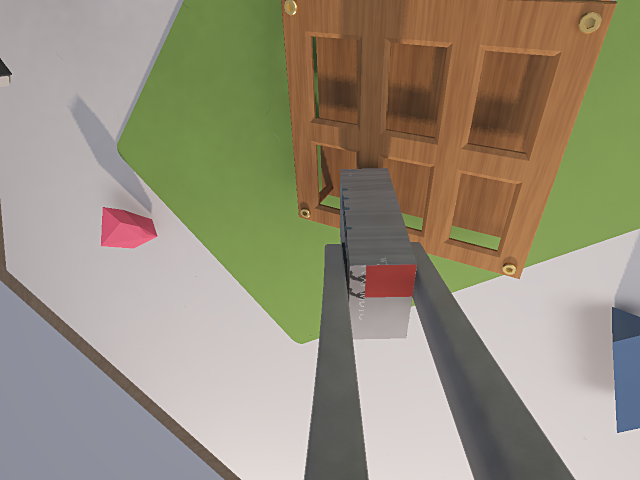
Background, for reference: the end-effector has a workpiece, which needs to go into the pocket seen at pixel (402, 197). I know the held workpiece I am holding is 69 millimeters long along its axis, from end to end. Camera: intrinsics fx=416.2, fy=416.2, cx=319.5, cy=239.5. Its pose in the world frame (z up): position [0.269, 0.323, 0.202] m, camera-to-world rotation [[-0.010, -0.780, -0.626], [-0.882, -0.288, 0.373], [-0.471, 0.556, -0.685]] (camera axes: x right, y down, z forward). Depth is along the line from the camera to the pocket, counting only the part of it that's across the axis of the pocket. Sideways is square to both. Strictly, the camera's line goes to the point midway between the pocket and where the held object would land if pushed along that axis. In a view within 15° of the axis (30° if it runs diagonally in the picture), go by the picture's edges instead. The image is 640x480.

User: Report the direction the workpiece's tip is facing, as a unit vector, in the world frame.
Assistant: [-0.05, 0.47, -0.88]

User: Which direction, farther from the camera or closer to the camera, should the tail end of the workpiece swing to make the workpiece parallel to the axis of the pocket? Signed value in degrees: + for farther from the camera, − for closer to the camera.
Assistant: 16

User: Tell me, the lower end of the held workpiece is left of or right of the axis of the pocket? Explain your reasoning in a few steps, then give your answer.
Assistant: Tip at [362, 202], pocket at [402, 197]
Gap along the axis ≈ 11.0 mm
Pushed straight in, it lands at [371, 191]
Its miss has a component of 28.2 px left
Scale that way ≈ 2.06 px/mm
Offset = 28.2 / 2.06 = 13.7 mm
So: left

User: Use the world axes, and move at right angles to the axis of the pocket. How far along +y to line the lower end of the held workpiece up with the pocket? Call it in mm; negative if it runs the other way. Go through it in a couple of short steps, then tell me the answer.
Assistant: Move right ≈ 13.7 mm, along [-0.44, -0.90, 0.00]
Move farther from the camera ≈ -7.8 mm, along [-0.90, 0.44, 0.00]
y: 13.7 × -0.9 + -7.8 × 0.44 = -15.8 mm
So: -15.8

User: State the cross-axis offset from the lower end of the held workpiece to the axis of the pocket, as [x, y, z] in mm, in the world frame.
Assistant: [1.1, -15.7, 0.0]

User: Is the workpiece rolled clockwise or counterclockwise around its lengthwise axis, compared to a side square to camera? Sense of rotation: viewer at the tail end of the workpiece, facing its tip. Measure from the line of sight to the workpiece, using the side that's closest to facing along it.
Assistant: clockwise

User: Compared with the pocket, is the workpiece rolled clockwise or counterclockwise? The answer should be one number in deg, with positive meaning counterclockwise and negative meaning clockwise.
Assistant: 0

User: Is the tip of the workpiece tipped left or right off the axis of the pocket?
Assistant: left

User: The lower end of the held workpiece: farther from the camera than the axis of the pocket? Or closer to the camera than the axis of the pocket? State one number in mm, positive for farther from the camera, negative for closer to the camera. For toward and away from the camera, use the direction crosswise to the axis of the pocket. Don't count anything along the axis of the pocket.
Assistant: 7.8
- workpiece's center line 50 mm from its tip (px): [374, 269]
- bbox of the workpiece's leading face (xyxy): [339, 168, 387, 232]
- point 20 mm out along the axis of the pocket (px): [387, 219]
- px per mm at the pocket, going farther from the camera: 1.7
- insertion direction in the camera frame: [0.47, -0.56, 0.68]
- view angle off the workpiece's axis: 31°
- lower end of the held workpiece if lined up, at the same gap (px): [394, 208]
